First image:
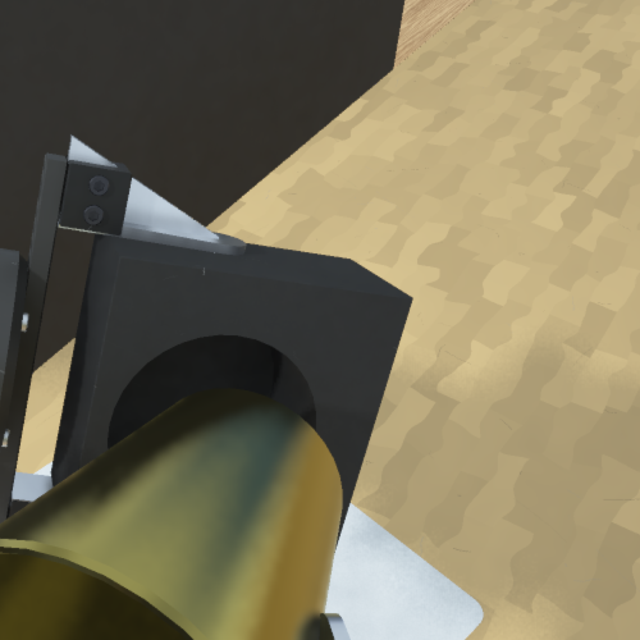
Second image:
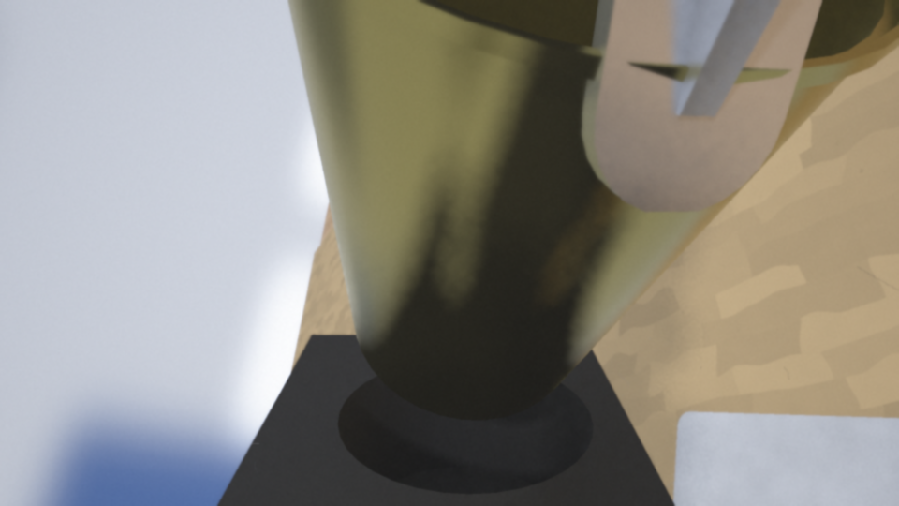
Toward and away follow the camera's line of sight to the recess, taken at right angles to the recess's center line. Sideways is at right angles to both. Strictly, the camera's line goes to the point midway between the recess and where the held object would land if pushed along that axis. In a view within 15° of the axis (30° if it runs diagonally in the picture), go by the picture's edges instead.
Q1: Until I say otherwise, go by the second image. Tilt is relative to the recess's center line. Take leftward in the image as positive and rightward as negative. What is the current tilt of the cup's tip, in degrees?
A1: 8°

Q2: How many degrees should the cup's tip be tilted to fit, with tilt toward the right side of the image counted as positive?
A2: 8°

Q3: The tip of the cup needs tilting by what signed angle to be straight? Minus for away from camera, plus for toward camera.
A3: +34°

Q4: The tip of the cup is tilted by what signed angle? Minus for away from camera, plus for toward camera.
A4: -34°

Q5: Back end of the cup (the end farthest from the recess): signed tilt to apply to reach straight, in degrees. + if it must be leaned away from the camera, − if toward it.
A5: 34°
